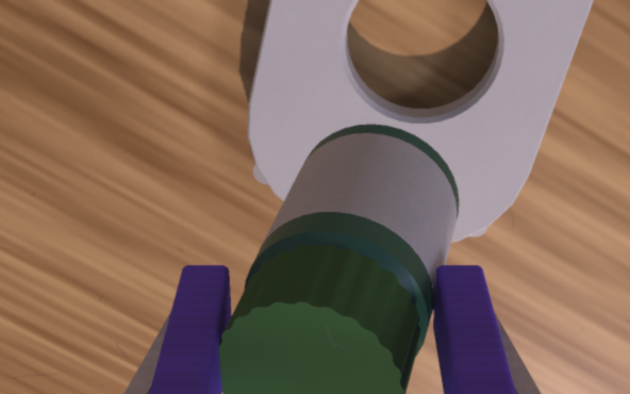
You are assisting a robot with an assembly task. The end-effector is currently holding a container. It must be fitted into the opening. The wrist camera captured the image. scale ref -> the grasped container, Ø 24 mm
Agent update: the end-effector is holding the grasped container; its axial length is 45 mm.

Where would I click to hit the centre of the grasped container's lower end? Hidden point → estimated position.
(380, 191)
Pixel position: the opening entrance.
(421, 46)
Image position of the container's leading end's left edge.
(315, 182)
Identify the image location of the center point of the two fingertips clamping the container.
(332, 297)
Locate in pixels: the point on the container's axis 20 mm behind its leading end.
(352, 265)
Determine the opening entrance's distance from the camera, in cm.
19.3 cm
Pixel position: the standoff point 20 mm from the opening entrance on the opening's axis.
(419, 87)
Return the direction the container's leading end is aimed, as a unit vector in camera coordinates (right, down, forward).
[0.22, -0.59, 0.77]
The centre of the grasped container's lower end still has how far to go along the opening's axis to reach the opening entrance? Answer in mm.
33.6 mm
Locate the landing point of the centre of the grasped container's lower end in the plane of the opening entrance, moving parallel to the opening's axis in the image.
(389, 109)
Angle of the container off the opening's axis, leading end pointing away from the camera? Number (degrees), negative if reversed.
-5
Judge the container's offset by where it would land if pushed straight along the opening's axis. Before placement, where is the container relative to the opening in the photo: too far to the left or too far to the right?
It's too far to the left.
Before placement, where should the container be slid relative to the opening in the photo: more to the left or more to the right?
It should be slid more to the right.
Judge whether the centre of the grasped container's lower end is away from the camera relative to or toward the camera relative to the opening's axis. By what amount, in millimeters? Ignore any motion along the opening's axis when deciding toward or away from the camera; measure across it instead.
away, 11.5 mm
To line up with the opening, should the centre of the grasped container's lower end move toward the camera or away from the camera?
toward
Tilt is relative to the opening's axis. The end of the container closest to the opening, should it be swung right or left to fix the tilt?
It should be swung left.
